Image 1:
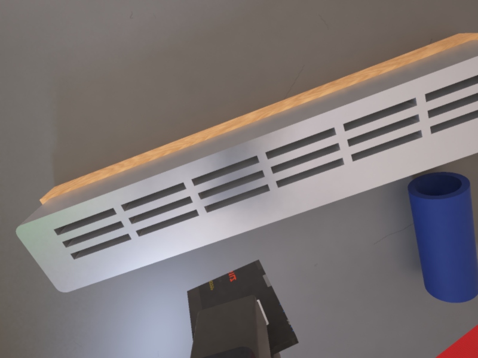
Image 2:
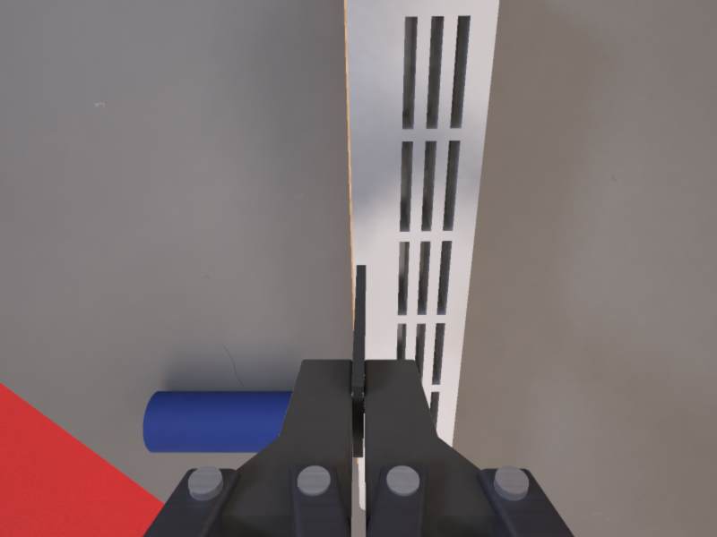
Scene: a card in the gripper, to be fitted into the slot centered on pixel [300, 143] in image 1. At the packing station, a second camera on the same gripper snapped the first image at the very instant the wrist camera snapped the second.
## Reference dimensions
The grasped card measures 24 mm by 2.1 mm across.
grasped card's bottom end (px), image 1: x=224, y=277
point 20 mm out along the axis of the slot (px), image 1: x=314, y=163
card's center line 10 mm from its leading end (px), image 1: x=230, y=298
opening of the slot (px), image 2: x=438, y=355
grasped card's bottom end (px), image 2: x=361, y=303
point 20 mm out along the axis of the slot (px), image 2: x=447, y=401
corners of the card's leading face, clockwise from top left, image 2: x=356, y=264, x=366, y=264, x=365, y=338, x=356, y=337
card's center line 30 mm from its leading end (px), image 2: x=358, y=415
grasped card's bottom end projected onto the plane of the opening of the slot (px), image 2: x=360, y=251
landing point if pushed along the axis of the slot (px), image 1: x=224, y=233
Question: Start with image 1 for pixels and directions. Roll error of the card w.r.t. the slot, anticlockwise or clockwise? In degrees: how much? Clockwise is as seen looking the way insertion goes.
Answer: clockwise, 1°
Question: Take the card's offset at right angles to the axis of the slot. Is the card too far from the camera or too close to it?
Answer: Too far from the camera, by 28.5 mm.
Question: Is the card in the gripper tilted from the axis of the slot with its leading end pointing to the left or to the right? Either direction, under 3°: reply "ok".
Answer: left
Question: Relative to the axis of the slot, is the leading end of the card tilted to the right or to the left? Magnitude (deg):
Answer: left, 11°
